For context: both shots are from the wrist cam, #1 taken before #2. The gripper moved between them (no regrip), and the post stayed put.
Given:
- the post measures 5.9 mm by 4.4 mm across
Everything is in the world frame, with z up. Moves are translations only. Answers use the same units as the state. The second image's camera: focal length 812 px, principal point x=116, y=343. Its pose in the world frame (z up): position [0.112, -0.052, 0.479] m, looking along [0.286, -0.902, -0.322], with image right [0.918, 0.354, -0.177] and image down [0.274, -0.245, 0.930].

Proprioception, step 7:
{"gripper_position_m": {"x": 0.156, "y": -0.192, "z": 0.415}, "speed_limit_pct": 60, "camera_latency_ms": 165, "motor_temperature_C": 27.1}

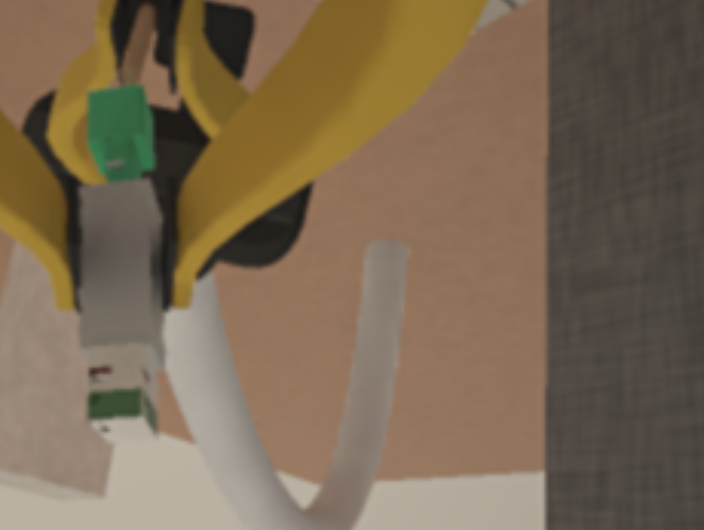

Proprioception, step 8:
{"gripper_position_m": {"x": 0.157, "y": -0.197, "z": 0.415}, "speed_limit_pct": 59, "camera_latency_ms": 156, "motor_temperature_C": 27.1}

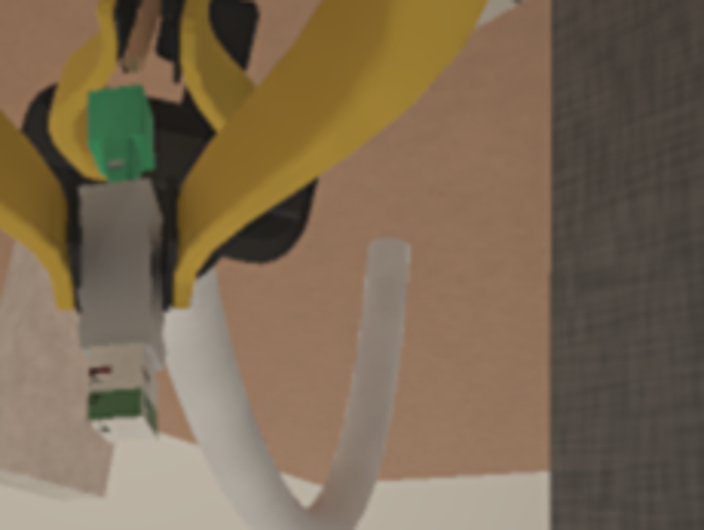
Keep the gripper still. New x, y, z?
{"x": 0.157, "y": -0.197, "z": 0.415}
